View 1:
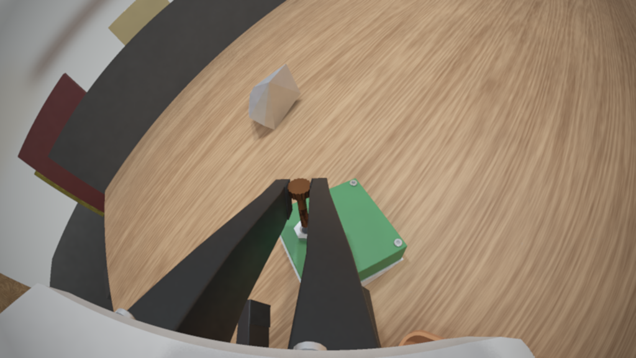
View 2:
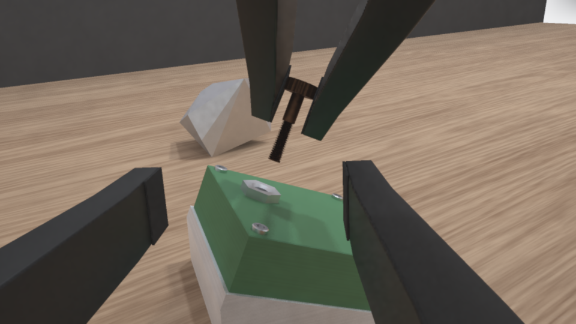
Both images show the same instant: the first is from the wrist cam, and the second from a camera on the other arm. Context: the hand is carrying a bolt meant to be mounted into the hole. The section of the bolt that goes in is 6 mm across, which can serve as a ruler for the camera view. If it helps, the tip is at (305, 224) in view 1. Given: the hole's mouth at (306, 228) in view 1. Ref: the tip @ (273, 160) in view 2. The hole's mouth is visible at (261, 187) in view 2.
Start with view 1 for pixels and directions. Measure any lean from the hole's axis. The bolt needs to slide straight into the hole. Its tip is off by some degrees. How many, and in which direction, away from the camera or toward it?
7 degrees, toward the camera.
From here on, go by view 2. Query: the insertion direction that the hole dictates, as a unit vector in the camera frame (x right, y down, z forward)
[-0.34, 0.92, 0.21]
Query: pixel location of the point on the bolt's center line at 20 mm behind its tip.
(289, 117)
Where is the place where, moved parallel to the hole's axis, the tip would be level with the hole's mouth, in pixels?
(262, 191)
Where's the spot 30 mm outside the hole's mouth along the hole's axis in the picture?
(284, 126)
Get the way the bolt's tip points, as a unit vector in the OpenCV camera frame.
[-0.35, 0.93, 0.09]
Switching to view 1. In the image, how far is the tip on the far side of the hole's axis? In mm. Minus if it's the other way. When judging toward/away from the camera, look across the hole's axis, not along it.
-5.8
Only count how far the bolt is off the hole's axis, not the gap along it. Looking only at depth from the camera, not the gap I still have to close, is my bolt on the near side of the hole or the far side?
It's on the near side.
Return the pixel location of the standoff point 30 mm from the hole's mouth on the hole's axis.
(301, 205)
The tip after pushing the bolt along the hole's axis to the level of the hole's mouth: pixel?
(307, 235)
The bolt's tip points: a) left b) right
a
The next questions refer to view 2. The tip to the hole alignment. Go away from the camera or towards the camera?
away
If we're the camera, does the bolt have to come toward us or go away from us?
away from us
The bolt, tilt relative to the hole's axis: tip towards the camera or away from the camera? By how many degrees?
7° towards
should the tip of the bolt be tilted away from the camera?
yes
